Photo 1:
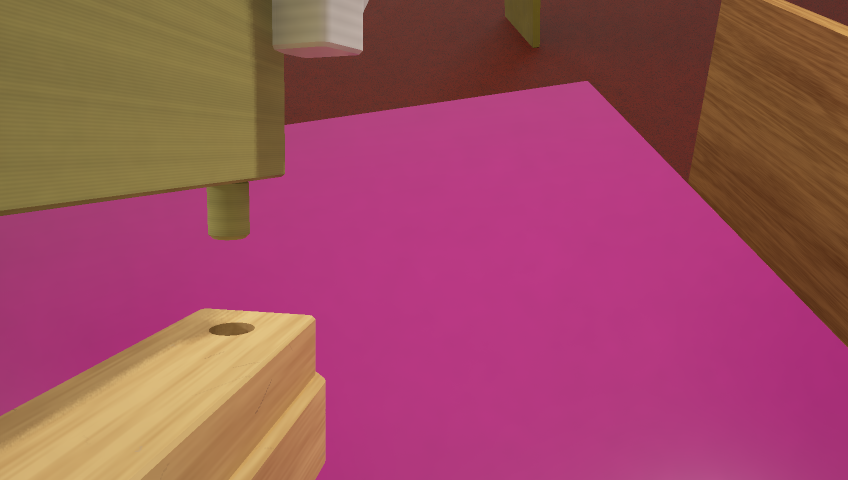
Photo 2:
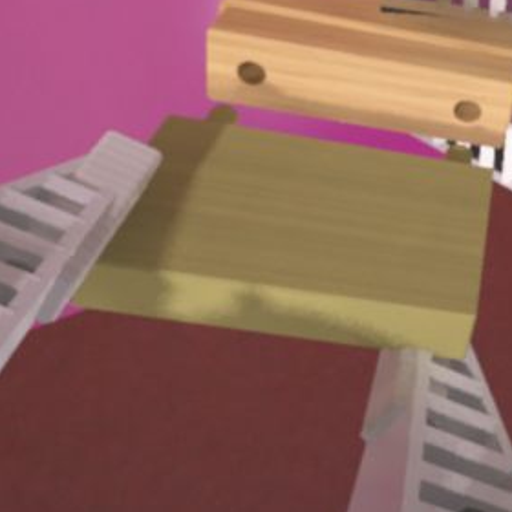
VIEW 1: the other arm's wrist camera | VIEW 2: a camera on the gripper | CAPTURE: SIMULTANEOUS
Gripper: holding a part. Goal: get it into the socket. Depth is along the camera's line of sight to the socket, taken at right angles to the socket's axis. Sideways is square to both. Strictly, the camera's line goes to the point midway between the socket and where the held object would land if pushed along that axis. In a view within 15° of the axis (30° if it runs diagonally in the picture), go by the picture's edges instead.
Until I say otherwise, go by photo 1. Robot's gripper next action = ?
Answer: It's lined up and straight, so push it straight in.
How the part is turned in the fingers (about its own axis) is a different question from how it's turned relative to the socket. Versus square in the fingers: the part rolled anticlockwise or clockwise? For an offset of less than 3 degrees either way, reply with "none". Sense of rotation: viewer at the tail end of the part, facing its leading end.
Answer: Anticlockwise
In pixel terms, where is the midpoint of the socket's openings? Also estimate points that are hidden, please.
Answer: [131, 395]
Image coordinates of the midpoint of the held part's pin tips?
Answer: [124, 272]
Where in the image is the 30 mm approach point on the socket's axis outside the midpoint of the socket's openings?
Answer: [116, 85]
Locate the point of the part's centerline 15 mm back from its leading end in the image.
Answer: [116, 113]
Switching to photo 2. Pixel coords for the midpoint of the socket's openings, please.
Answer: [360, 92]
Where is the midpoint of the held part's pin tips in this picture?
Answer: [344, 133]
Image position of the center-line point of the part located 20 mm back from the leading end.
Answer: [313, 212]
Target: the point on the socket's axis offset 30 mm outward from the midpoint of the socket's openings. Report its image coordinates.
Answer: [317, 200]
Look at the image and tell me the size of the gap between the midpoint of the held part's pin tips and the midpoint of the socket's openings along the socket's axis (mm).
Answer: 12.5
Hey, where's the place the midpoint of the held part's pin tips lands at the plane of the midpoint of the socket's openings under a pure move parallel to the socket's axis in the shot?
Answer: [360, 92]
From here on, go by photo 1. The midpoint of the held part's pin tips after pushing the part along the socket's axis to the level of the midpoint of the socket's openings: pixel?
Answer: [130, 395]
